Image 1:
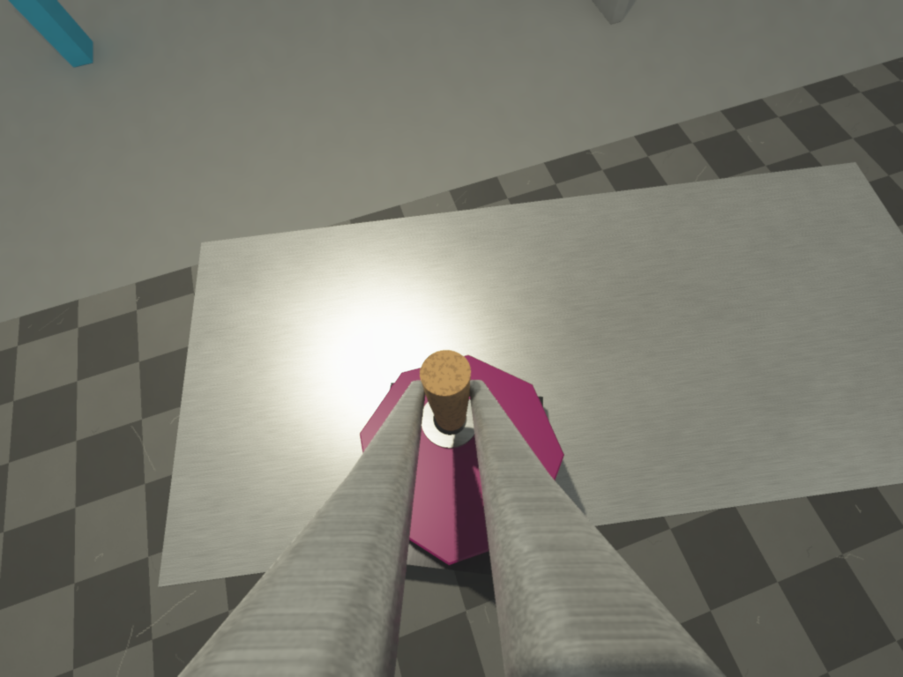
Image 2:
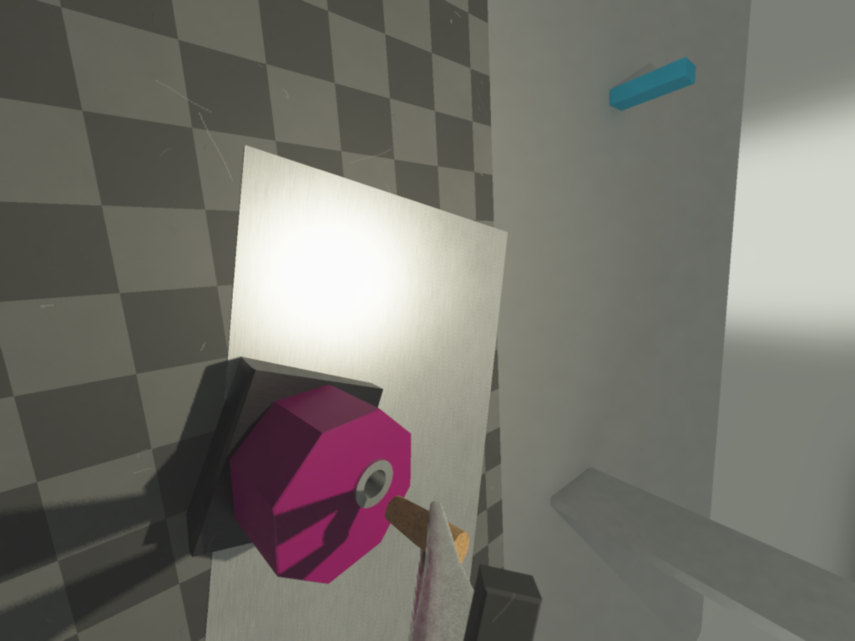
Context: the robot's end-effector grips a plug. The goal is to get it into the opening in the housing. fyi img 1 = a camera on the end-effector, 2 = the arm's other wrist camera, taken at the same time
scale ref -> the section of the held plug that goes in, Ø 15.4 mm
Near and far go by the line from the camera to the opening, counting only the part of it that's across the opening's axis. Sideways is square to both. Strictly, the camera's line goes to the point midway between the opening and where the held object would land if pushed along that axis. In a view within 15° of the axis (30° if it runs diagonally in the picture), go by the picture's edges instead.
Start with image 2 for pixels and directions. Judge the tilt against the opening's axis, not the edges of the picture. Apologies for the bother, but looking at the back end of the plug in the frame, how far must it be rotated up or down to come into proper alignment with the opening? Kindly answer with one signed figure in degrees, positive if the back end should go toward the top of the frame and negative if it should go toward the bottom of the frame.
-2°

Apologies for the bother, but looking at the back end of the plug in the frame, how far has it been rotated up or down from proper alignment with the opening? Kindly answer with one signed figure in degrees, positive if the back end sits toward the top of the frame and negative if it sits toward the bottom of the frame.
+2°

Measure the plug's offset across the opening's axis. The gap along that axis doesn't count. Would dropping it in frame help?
No

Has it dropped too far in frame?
Yes

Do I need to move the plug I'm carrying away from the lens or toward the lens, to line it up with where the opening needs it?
I need to move it away from the lens.
